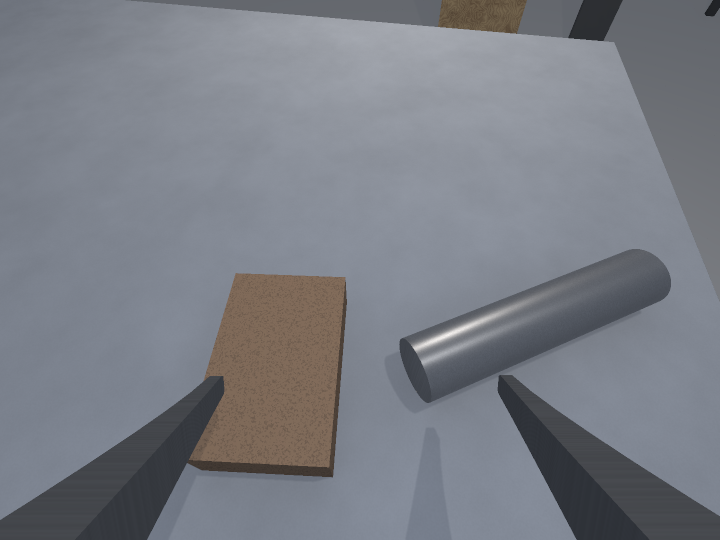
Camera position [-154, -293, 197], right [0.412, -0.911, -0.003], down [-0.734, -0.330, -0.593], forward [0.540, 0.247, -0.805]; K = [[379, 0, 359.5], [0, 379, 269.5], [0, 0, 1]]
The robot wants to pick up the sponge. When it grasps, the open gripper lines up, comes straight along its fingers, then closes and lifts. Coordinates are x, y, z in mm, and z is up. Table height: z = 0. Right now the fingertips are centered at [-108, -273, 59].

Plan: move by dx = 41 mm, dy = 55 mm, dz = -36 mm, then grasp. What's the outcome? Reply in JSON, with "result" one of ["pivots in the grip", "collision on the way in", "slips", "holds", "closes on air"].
{"result": "holds"}

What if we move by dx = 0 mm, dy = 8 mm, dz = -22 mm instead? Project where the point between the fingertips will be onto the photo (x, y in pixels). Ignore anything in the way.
[344, 394]

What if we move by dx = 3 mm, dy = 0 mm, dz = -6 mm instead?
[363, 381]

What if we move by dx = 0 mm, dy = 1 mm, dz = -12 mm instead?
[359, 393]

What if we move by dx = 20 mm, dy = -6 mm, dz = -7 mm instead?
[394, 351]
